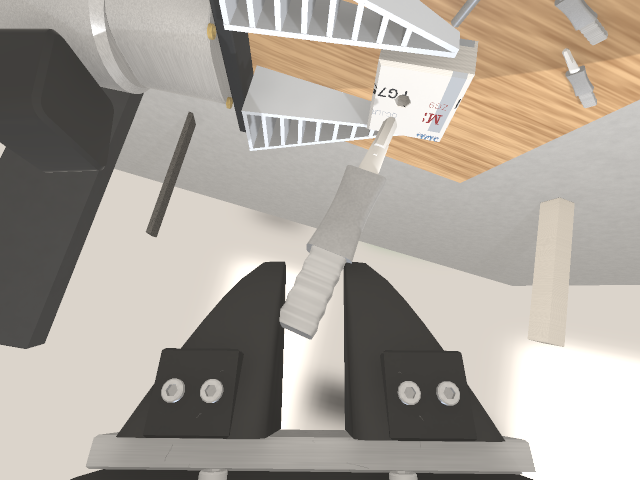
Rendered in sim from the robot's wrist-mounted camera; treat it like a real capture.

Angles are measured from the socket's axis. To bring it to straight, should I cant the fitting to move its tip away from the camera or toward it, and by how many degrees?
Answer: Tip toward the camera, 8.9°
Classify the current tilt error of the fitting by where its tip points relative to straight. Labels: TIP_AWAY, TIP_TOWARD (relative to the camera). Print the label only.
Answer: TIP_AWAY
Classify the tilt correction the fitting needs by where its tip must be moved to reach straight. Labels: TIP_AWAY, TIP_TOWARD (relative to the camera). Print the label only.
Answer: TIP_TOWARD
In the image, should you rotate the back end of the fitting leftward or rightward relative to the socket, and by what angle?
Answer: Rightward, 9.2°
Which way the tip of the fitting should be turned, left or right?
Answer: It should be turned to the left.
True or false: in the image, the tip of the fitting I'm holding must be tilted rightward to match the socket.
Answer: False
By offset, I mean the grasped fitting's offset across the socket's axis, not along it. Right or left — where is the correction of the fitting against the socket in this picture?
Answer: Right
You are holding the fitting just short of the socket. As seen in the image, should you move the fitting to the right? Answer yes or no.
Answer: Yes
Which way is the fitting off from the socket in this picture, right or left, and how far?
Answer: Left, 3 mm
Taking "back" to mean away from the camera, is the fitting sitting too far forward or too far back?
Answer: too far back
